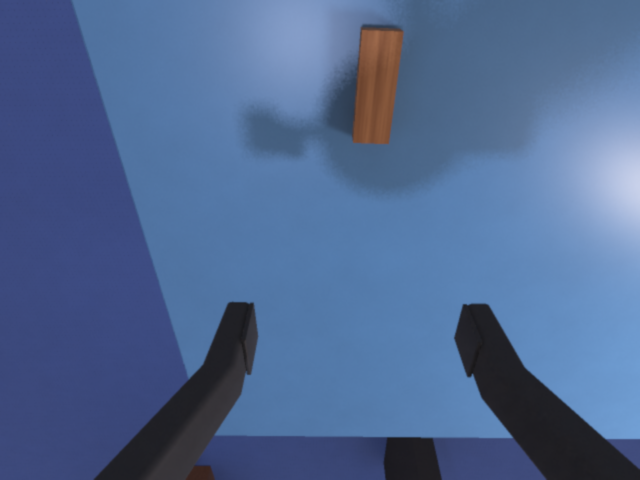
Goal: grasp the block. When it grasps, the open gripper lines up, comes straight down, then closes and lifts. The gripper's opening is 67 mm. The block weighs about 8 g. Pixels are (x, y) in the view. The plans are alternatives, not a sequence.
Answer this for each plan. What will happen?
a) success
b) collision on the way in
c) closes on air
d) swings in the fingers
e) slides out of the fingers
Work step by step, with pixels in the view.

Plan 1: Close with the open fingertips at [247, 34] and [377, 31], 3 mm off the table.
Way in: a finger hits the block at [378, 50].
Answer: b

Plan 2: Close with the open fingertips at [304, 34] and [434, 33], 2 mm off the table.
Way in: clear.
The fingers overlap it by 9 mm from their tips.
Width at the pads: 20 mm
Once gripped, the pads press on it head-on.
Weight: about 8 g
Center of mass: [375, 88], 25 mm horizontally from the middle of where it's gripped
The pads can hold that.
Answer: a

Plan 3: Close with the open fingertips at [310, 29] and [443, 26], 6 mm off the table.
Way in: clear.
The fingers overlap it by 6 mm from their tips.
Width at the pads: 20 mm
Once gripped, the pads press on it head-on.
Weight: about 8 g
Center of mass: [375, 88], 26 mm horizontally from the middle of where it's gripped
The pads can hold that.
Answer: a
